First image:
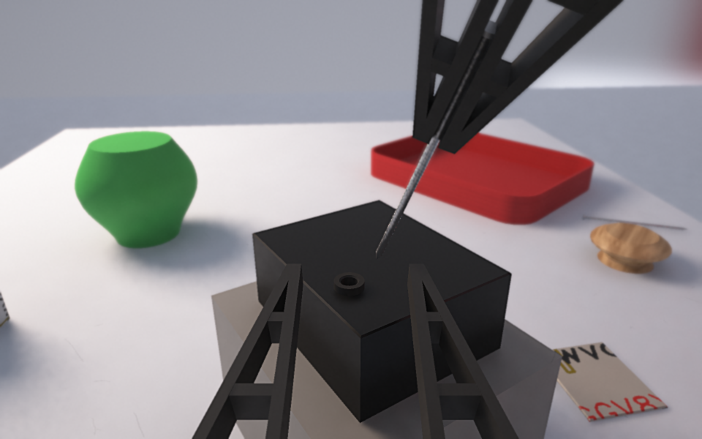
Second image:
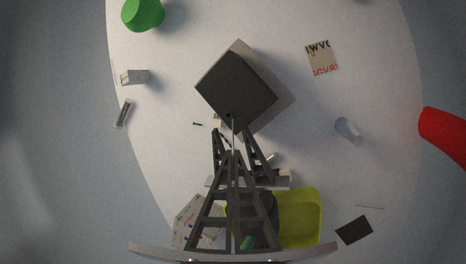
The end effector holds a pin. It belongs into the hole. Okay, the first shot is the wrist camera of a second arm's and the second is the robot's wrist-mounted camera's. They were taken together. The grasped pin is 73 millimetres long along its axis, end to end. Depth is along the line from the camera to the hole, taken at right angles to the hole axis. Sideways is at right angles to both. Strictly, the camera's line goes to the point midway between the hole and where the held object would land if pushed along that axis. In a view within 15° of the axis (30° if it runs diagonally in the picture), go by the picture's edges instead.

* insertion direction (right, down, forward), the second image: [0.33, -0.27, 0.90]
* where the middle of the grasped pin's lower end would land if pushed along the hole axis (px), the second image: (235, 116)
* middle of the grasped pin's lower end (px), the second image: (233, 117)
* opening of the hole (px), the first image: (349, 280)

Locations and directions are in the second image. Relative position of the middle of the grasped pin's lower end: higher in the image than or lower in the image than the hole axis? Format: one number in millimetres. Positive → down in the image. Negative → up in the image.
+4

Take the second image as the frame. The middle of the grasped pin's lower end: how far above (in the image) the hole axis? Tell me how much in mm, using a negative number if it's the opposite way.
-4

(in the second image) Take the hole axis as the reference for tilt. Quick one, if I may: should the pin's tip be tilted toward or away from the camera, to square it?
Toward

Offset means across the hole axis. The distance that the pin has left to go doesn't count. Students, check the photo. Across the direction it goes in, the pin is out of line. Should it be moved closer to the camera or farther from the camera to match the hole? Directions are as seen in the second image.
Farther
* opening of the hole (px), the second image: (228, 115)
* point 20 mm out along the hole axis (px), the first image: (349, 217)
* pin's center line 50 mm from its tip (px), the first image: (441, 126)

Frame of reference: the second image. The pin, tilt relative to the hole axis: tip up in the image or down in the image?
up
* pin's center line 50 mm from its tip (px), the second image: (233, 157)
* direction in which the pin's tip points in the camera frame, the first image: [-0.23, 0.60, 0.76]
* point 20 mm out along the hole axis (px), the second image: (220, 119)
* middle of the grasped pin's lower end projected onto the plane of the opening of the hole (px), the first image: (375, 283)
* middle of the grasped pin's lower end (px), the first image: (376, 258)

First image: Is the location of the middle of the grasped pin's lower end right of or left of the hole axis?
right

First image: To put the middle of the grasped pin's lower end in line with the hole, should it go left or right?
left
